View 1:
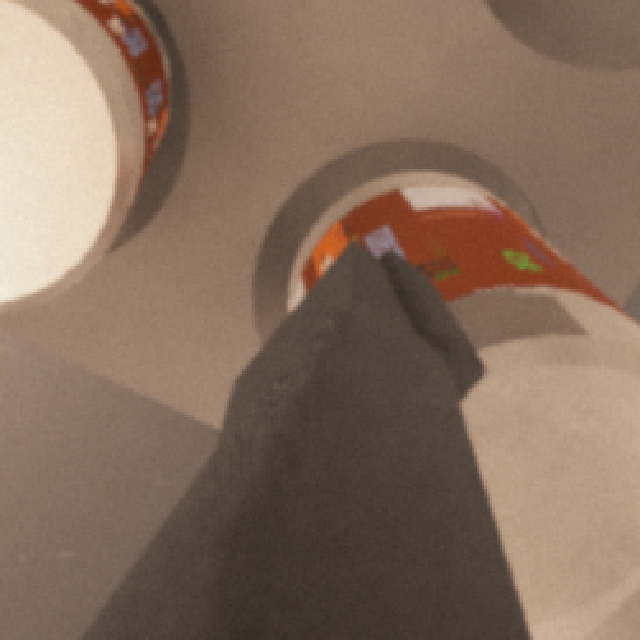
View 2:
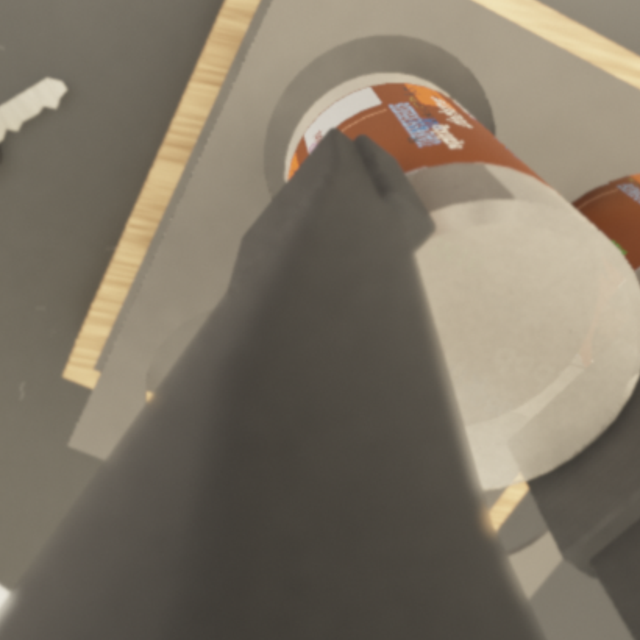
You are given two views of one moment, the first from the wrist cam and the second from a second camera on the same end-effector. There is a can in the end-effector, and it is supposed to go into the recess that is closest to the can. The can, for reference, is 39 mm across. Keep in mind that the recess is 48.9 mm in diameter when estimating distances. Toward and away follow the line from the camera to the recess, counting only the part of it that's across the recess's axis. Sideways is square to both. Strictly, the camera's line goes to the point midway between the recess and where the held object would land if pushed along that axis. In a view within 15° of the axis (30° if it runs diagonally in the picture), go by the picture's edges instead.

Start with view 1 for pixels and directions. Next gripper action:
It's lined up and straight, so guide it straight in.
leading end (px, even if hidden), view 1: (409, 295)
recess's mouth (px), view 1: (400, 293)
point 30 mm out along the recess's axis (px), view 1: (429, 350)
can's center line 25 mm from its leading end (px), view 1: (435, 343)
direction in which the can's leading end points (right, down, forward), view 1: [0.01, -0.44, 0.90]
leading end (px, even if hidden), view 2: (379, 168)
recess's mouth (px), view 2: (379, 155)
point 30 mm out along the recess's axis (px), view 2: (402, 199)
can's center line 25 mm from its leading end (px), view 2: (398, 206)
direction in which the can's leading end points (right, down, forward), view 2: [0.01, -0.44, 0.90]
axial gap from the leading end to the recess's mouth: 5 mm
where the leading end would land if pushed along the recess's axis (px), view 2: (375, 161)
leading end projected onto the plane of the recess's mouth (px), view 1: (405, 286)

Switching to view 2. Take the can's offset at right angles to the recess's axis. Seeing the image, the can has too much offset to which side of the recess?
The left

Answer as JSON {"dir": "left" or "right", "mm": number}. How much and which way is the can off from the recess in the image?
{"dir": "left", "mm": 1}
